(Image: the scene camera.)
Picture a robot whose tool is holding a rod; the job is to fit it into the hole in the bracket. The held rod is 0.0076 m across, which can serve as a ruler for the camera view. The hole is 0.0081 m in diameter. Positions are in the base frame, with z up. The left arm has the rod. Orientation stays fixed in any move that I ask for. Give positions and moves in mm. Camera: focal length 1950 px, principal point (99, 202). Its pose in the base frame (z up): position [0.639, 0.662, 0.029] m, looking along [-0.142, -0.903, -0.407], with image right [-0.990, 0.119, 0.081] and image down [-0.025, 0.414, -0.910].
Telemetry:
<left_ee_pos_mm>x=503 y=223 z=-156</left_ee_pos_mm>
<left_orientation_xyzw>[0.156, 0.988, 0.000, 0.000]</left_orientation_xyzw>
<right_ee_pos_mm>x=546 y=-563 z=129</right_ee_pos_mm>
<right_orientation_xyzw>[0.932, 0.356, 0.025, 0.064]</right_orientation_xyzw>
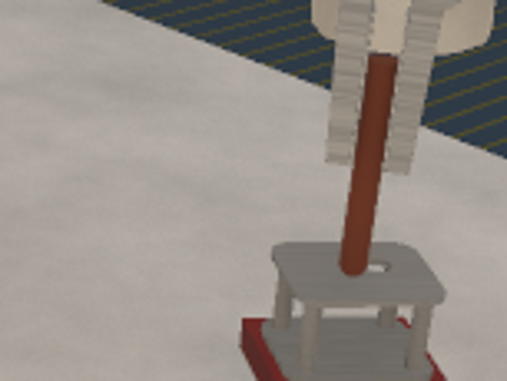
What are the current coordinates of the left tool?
x=503 y=223 z=-156
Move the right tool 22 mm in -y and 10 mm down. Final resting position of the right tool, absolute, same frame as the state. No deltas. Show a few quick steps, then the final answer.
Now at x=546 y=-563 z=129
Move by x=0 y=-22 z=-10
x: 546 + 0 = 546
y: -563 - 22 = -585
z: 129 - 10 = 119
Answer: x=546 y=-585 z=119
